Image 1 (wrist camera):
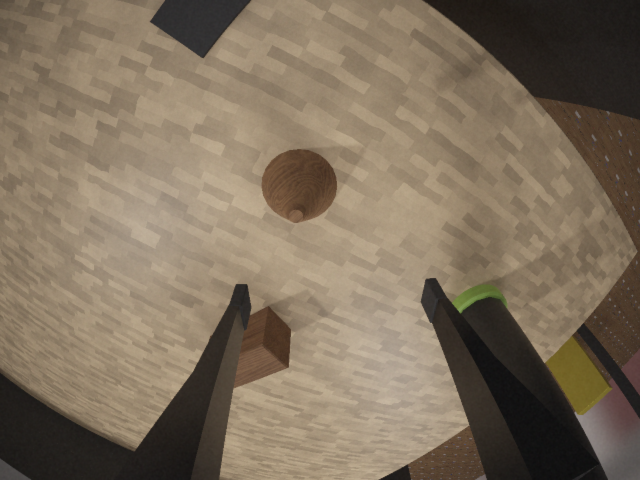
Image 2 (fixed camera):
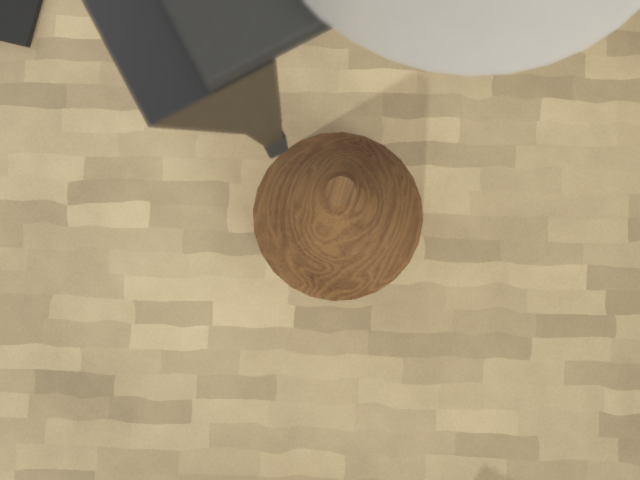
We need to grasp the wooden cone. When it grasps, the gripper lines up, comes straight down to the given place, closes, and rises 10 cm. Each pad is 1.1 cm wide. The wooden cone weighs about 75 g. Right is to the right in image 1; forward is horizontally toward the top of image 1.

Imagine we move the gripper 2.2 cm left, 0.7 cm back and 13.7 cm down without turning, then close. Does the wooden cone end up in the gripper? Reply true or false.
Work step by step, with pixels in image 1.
Open fingertips: [252, 201] and [343, 198]
Their height above the table: 4.5 cm
Way in: clear.
The fingers overlap it by 2.9 cm from their tips.
Width at the pads: 3.4 cm
Once gripped, the pads press on it about 25° from head-on.
Weight: about 75 g
Center of mass: [298, 193], 0.3 cm horizontally from the middle of where it's gripped
The pads can hold that.
Answer: true

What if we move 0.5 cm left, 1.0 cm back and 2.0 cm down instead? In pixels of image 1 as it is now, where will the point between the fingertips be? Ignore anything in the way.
[323, 286]

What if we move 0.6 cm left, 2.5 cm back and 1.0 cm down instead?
[322, 321]

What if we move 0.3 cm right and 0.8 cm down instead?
[342, 284]

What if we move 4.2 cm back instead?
[335, 358]

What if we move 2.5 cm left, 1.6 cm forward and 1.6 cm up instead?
[274, 286]

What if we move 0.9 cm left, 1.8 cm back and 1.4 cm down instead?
[316, 306]

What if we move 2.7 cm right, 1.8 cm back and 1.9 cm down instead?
[384, 297]

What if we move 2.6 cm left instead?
[277, 295]
